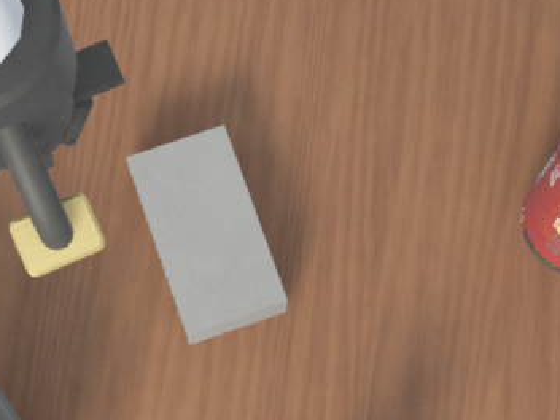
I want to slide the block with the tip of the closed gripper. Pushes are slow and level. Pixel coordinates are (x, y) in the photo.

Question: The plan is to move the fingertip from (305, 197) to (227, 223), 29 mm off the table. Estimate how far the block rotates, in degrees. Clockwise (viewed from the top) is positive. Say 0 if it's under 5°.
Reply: 0
